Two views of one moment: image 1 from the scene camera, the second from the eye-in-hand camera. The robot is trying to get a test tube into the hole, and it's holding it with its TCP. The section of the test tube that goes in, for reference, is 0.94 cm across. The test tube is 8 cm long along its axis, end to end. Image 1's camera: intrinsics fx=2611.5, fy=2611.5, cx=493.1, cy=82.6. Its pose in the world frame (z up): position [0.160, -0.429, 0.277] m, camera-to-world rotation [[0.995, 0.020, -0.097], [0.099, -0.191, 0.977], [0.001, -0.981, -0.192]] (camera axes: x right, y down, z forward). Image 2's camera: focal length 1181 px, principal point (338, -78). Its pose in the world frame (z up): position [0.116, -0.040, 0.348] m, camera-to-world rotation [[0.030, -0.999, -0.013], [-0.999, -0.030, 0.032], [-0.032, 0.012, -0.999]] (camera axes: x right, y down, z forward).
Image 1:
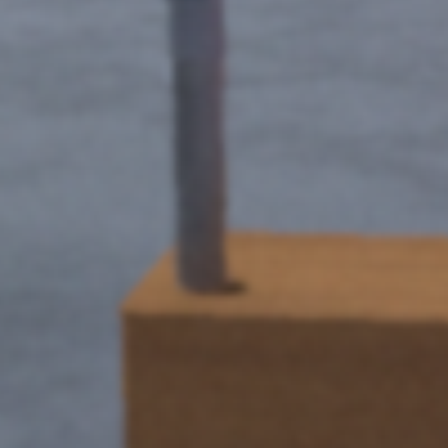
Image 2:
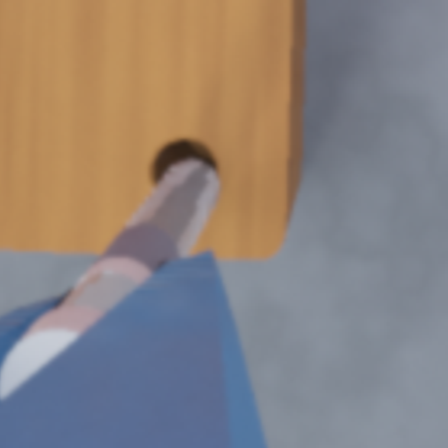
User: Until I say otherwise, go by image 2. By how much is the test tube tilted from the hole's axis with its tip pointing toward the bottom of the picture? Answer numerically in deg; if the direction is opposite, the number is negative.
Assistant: 0.0
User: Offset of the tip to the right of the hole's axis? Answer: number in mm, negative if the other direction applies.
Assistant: 1.3
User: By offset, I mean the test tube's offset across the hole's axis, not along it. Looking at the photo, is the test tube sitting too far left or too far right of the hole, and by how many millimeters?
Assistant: Too far right, 1.3 mm
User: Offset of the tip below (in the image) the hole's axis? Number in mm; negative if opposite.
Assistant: 2.5
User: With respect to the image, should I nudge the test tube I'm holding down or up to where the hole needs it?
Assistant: up
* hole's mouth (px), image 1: (218, 286)
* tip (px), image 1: (201, 287)
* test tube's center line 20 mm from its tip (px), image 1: (199, 171)
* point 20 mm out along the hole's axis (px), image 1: (215, 171)
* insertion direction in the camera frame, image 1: [0.00, 0.98, 0.19]
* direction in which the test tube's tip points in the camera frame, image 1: [0.00, 0.98, 0.19]
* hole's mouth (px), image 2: (184, 171)
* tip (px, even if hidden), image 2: (191, 187)
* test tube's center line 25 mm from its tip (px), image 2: (164, 229)
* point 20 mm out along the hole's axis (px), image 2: (161, 202)
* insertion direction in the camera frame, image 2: [0.03, -0.01, 1.00]
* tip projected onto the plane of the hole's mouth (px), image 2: (192, 187)
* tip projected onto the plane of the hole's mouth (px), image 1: (201, 288)
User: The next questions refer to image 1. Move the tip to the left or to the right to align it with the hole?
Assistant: right
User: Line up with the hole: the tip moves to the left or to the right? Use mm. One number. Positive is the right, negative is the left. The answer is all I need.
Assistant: 2.7
